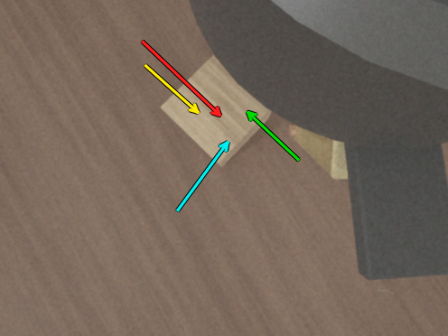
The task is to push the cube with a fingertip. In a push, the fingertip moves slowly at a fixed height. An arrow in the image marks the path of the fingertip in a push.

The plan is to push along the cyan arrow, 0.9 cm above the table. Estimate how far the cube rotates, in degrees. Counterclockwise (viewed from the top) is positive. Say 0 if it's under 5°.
26
